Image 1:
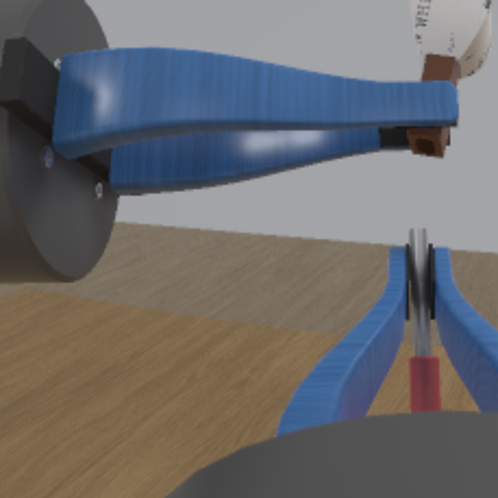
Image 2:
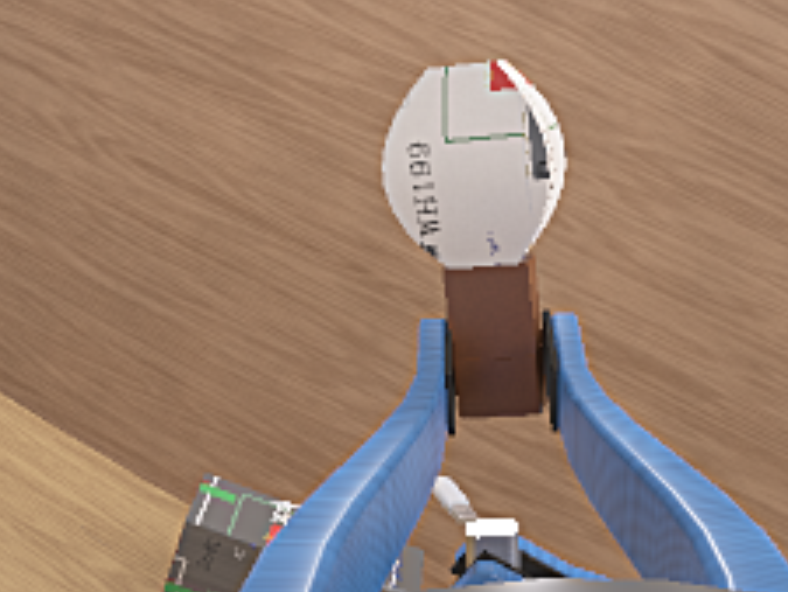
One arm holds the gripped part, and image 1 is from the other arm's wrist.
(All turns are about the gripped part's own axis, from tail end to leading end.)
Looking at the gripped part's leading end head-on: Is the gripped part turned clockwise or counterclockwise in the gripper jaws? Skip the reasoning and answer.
Counterclockwise
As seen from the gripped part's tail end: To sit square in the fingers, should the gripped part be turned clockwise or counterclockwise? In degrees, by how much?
Counterclockwise, 11°
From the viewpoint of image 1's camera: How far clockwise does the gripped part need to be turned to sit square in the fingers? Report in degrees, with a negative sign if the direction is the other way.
11
